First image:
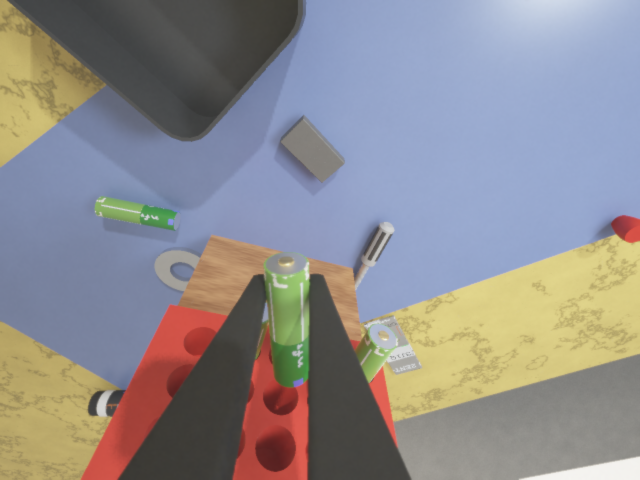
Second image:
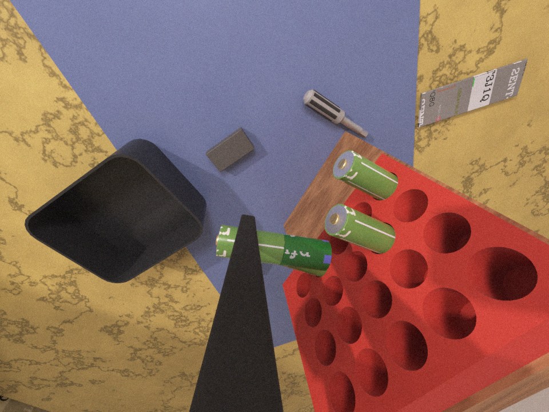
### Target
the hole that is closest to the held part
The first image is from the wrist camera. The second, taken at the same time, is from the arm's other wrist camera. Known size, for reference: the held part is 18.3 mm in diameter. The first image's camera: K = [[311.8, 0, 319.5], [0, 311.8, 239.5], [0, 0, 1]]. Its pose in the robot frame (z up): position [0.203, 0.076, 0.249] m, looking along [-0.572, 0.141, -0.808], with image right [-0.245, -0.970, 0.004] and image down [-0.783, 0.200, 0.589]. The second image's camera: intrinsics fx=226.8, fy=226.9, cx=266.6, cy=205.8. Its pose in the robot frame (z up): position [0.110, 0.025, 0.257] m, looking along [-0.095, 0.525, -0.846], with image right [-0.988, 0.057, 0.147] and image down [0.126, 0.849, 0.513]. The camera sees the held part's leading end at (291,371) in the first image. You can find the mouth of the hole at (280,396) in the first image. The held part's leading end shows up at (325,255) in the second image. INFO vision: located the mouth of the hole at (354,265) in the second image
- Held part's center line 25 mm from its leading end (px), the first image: (290,335)
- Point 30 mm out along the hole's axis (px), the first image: (294,366)
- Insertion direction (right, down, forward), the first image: [-0.30, 0.77, 0.56]
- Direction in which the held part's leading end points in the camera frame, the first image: [-0.01, 0.88, 0.48]
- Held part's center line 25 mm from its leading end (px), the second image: (286,249)
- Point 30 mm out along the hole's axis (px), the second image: (317,253)
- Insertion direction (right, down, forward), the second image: [0.87, 0.34, 0.36]
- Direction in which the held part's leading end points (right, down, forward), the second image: [0.98, 0.16, 0.11]
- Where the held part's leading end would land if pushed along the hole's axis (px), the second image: (354,264)
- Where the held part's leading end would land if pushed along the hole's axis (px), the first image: (281,394)
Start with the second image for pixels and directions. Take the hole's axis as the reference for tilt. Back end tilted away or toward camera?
away
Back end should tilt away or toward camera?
toward
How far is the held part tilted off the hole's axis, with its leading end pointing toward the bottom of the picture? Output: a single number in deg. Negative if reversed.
-9.9
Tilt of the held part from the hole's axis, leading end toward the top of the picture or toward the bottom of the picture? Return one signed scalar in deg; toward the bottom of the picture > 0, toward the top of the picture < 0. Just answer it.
-9.9
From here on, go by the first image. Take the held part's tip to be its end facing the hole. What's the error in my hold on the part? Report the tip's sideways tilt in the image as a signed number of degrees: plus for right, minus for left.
18.3°
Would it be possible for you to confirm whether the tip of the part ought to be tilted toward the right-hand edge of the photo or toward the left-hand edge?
It ought to be tilted toward the left-hand edge.
